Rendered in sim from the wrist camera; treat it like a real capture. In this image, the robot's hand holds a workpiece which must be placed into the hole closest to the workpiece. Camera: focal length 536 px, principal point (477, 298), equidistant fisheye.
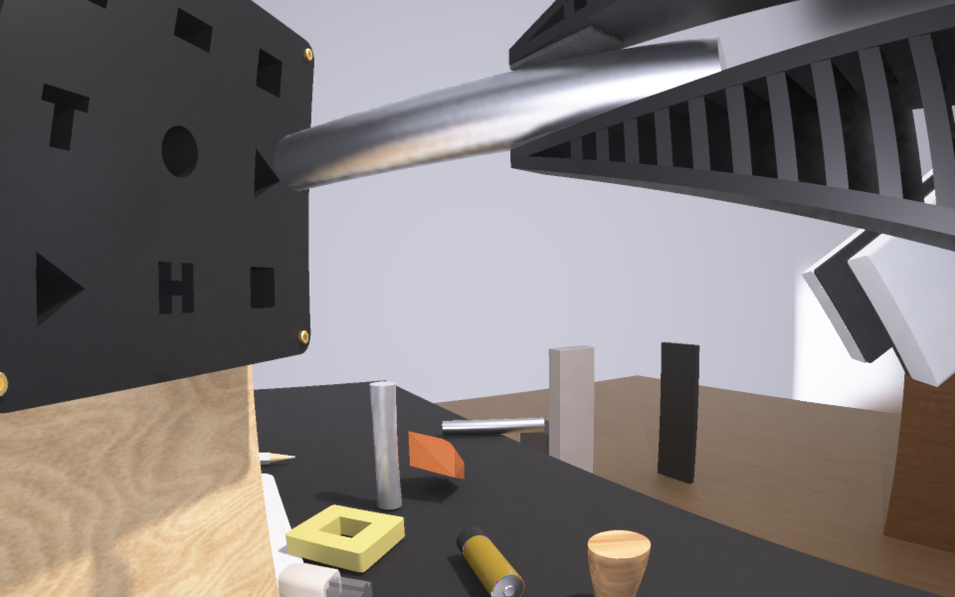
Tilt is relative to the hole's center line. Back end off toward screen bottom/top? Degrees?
Toward screen top, 5°

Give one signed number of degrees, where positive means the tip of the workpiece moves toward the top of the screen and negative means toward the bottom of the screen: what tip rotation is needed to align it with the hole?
5

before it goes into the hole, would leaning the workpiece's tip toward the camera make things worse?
no

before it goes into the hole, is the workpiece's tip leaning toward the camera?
no

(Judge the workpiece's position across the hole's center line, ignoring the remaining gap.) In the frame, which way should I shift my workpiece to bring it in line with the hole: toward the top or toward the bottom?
top

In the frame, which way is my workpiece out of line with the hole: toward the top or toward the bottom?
bottom

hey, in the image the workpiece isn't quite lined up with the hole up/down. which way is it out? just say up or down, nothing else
down

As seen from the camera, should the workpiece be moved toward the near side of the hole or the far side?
near

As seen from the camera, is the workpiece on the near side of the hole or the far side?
far
